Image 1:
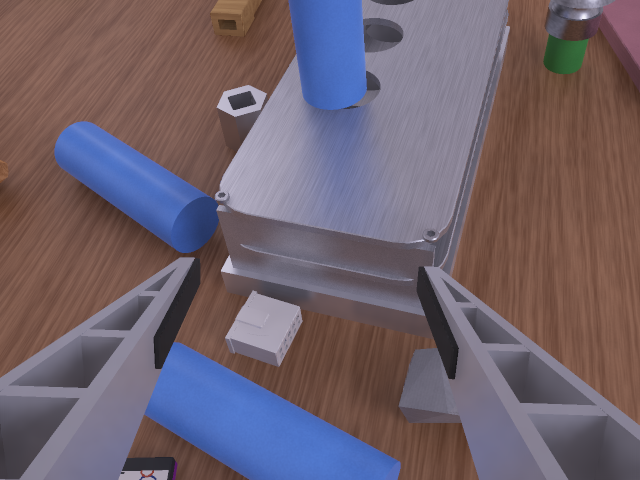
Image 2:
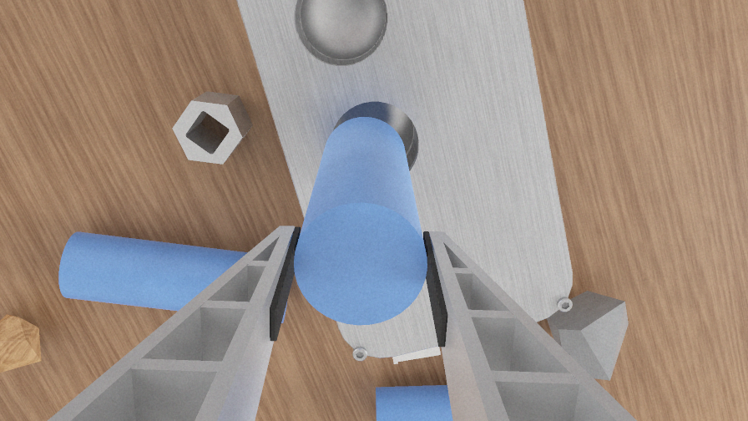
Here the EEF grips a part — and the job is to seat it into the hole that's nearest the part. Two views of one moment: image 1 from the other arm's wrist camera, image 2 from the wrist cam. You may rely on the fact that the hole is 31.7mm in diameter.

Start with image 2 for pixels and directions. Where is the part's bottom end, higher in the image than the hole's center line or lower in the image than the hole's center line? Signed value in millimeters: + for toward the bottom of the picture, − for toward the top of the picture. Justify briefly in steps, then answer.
Tip at (364, 157), hole at (374, 145)
Gap along the axis ≈ 0.5 mm
Pushed straight in, it lands at (364, 157)
Its miss has a component of 11.3 px toward the bottom of the picture
Scale that way ≈ 2.72 px/mm
Offset = 11.3 / 2.72 = 4.2 mm
=> 4.2

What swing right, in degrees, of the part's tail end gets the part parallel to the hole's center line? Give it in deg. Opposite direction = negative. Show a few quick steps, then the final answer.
Tip at (364, 157)
50 mm back along its center line: (363, 201)
If it were straight, that would be at (365, 198)
The difference has a component of 2.8 px left
At about 3.49 px/mm, that's 2.8 / 3.49 = 0.8 mm
Its tail end leans asin(0.8 / 50) = 1° that way, so its tip points right
=> 1

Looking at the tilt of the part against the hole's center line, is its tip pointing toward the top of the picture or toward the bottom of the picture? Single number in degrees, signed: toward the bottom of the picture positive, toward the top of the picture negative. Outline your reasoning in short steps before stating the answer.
Tip at (364, 157)
50 mm back along its center line: (363, 201)
If it were straight, that would be at (365, 198)
The difference has a component of 3.0 px toward the bottom of the picture
At about 3.33 px/mm, that's 3.0 / 3.33 = 0.9 mm
Its tail end leans asin(0.9 / 50) = 1° that way, so its tip points toward the top of the picture
=> -1
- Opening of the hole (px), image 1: (345, 87)
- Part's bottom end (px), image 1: (334, 89)
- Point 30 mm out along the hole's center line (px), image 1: (342, 28)
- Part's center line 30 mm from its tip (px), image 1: (328, 30)
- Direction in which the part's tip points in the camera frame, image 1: [0.10, 0.65, 0.75]
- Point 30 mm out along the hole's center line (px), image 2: (376, 166)
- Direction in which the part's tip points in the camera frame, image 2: [0.00, -0.32, 0.95]
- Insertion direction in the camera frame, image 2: [-0.02, -0.30, 0.95]
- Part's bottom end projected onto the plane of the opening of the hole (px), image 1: (334, 90)
